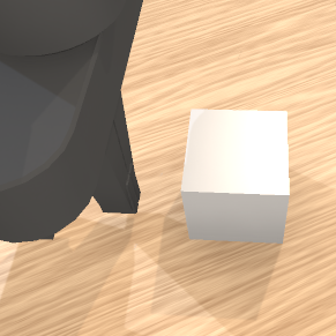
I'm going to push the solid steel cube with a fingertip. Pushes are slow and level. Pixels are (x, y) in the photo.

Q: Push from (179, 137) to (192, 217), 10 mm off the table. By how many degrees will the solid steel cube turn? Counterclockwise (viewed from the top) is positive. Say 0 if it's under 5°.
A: 8

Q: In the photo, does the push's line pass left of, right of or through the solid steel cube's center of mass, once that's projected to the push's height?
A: Left of it

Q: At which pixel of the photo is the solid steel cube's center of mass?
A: (237, 176)
